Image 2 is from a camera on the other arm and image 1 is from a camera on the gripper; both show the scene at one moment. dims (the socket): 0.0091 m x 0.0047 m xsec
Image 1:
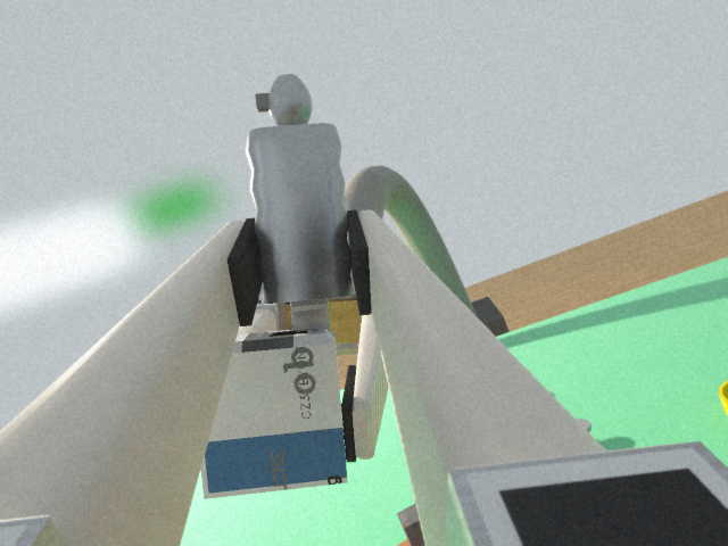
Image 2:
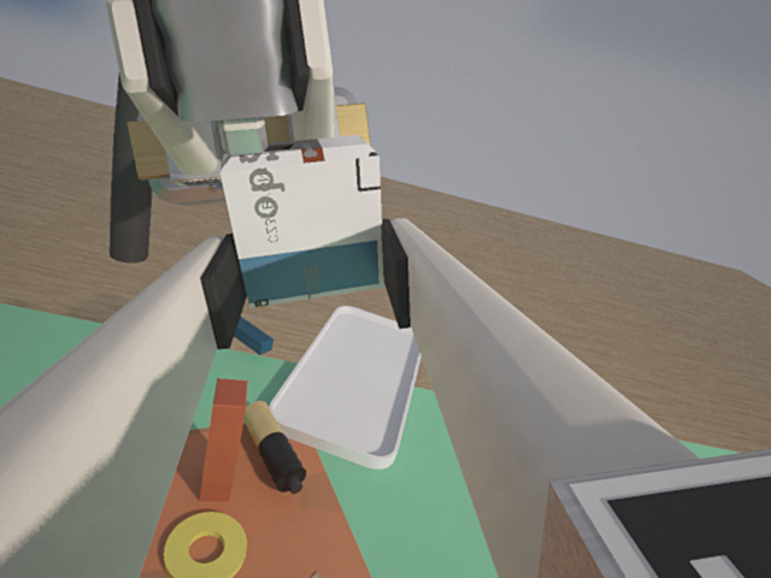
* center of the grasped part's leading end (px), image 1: (312, 328)
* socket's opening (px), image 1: (289, 332)
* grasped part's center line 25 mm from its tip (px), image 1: (301, 223)
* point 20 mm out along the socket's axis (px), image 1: (281, 247)
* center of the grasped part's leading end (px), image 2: (246, 151)
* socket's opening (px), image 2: (272, 148)
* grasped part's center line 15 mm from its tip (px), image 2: (231, 69)
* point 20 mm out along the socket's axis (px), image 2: (255, 38)
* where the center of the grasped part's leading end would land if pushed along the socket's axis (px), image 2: (246, 152)
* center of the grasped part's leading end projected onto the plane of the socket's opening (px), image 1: (312, 329)
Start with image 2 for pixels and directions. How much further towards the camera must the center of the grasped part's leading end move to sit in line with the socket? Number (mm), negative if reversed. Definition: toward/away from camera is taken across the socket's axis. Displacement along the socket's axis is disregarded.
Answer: -1.6
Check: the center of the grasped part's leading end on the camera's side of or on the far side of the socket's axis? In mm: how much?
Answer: 1.6 mm to the camera's side
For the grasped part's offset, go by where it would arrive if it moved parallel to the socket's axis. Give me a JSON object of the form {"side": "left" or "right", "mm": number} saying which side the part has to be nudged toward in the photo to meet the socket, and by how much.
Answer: {"side": "right", "mm": 5.3}
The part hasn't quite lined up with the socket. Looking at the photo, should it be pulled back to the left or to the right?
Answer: It should be pulled back to the right.
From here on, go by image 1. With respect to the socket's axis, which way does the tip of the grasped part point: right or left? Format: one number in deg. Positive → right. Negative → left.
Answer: 0
